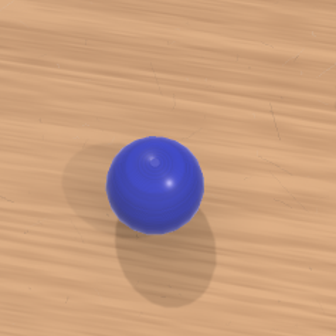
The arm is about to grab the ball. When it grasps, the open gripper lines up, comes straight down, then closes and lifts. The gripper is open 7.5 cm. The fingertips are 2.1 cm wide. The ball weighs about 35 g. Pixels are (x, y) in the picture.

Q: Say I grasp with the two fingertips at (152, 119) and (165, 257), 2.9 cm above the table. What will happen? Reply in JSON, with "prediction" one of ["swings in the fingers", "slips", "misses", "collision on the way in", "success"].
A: {"prediction": "success"}
